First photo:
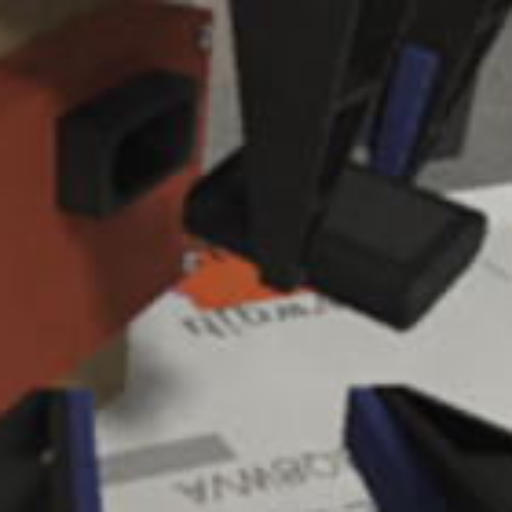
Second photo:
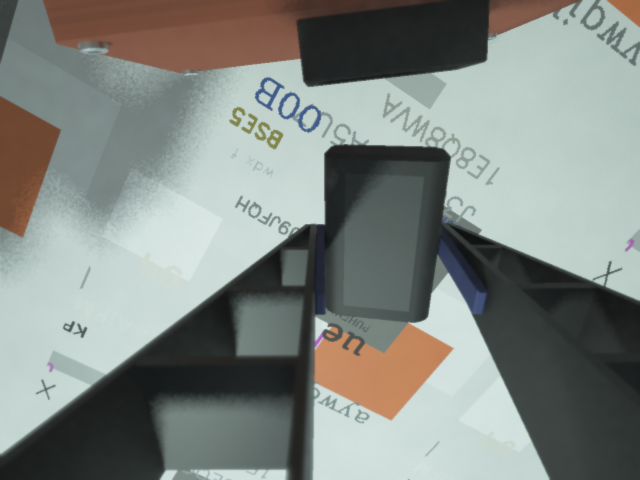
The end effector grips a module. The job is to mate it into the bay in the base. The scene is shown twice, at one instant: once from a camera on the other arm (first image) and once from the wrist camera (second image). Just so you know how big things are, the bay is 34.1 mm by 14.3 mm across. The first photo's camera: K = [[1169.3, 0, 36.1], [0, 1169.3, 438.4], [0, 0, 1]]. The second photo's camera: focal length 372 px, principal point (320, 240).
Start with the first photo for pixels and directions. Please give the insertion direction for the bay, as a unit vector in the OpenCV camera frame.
[-0.82, -0.33, 0.47]

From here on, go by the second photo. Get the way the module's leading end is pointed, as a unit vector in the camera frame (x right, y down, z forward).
[-0.01, -0.90, -0.44]

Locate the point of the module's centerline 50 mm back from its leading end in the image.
(376, 304)

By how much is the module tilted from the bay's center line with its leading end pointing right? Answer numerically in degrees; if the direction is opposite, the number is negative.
+6

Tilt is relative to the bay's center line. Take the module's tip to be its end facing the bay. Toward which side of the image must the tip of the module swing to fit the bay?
Left

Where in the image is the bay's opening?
(387, 76)

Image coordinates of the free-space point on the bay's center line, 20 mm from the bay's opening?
(391, 159)

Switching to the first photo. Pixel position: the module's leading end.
(224, 177)

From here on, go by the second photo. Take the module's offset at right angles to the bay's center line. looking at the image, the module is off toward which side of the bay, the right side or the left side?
the left side

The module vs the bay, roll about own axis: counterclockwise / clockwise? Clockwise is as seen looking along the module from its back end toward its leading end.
counterclockwise

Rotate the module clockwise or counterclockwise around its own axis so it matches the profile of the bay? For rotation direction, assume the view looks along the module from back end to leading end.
clockwise

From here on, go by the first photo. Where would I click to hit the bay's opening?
(153, 147)

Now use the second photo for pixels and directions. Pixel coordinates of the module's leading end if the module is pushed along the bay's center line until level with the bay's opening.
(382, 77)

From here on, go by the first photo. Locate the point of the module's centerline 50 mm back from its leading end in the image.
(441, 271)

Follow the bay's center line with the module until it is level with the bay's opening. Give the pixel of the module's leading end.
(151, 159)

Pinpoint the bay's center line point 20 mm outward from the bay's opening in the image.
(236, 167)

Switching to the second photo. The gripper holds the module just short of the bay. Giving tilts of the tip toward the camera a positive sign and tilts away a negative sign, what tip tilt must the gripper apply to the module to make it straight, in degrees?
-6°

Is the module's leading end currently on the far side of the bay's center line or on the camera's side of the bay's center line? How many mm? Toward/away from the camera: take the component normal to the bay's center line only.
far side, 2.4 mm

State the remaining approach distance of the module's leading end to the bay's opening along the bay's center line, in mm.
17.8 mm

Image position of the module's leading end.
(386, 149)

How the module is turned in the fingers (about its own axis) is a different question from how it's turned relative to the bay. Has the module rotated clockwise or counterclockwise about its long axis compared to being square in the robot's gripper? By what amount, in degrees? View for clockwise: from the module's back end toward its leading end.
counterclockwise, 10°

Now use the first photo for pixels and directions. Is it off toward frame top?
No

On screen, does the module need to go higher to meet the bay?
Yes
